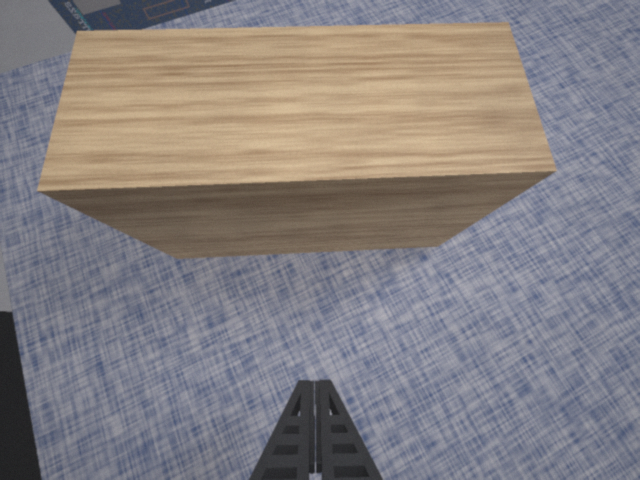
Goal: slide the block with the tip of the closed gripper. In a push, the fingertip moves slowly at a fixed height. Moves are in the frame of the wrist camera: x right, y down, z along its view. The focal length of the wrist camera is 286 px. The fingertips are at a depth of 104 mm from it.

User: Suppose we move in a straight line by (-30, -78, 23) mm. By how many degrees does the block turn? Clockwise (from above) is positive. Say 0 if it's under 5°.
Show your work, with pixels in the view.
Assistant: The push goes from (314, 384) to (248, 184).
In the view, it goes mostly up.
The center of mass is at (305, 167).
The push's line passes left of the center of mass.
Pushing up, left of the center of mass, turns it clockwise.
Answer: 15
